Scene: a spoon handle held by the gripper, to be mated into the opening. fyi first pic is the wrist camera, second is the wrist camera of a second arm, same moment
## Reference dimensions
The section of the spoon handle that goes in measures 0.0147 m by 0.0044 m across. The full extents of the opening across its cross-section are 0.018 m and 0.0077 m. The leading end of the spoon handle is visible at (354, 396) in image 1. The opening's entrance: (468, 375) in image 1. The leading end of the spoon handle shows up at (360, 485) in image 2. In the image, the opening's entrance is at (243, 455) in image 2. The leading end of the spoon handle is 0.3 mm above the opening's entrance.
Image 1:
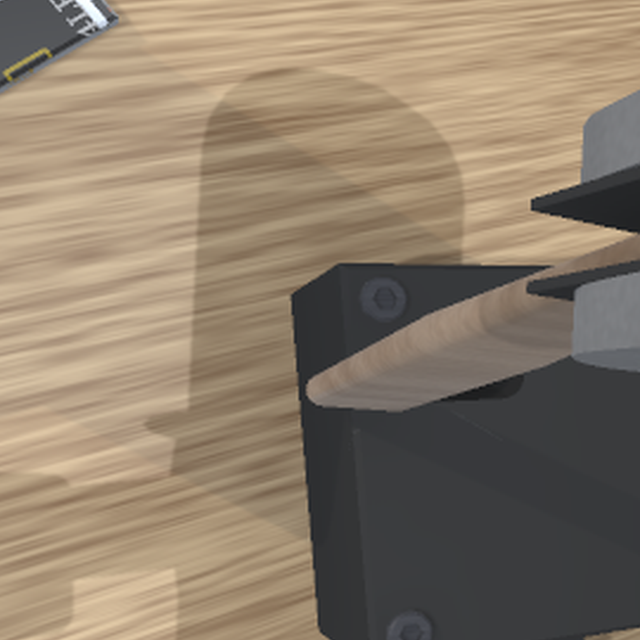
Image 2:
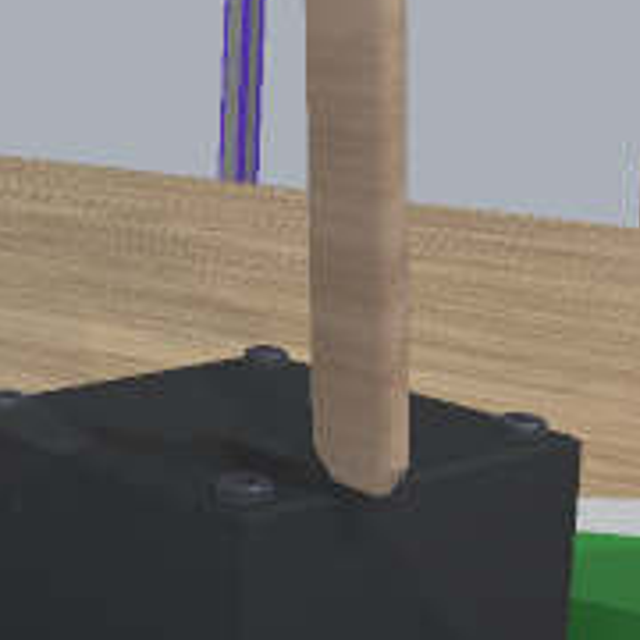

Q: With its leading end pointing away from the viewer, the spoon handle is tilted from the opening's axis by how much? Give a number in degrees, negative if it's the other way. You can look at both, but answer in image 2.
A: +2
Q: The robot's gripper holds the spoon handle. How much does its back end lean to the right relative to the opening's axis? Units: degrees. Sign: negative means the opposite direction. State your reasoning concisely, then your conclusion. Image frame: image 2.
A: Leading end at (360, 485)
50 mm back along its center line: (355, 68)
If it were straight, that would be at (382, 67)
The difference has a component of 27.9 px to the left
At about 9.09 px/mm, that's 27.9 / 9.09 = 3.1 mm
Its back end leans asin(3.1 / 50) = 4° that way, so its leading end points to the right
Answer: -4
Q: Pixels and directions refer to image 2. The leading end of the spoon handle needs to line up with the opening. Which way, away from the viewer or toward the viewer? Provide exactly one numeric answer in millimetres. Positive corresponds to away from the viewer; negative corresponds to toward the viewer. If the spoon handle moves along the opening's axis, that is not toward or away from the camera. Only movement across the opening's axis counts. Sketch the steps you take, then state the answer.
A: Image 2: leading end at (360, 485), opening at (243, 455)
Image 1: leading end at (354, 396), opening at (468, 375)
Let g be the gap along the axis, d the offset away from image 2's camera, and s the offset to the right in image 2
s ≈ 14.1 mm
In image 2 it looks -2.7 mm out along the axis: 0.96 g + 0.28 d - 0.01 s = -2.7
In image 1 it looks 0.4 mm across the axis (down is positive): 0.8 d + 0.6 s = 0.4
Solving: g = 0.3 mm, d = -10.1 mm
Answer: +10.1
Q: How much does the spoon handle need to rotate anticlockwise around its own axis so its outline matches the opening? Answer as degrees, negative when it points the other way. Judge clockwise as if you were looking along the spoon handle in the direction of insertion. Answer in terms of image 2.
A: +7
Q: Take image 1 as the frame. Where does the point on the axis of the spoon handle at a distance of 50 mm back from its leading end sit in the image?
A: (462, 351)
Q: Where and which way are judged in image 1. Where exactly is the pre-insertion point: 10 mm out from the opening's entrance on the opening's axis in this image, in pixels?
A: (488, 372)
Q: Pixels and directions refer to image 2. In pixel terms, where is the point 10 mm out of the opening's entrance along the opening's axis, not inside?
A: (246, 379)
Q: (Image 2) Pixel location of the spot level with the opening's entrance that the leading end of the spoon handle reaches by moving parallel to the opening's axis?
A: (360, 487)
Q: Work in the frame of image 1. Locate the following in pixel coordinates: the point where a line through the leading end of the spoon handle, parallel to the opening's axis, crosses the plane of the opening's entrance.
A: (353, 396)
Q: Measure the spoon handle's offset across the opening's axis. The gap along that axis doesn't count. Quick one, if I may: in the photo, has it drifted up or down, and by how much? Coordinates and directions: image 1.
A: Down, 3.5 mm
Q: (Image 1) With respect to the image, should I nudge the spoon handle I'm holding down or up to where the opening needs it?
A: up
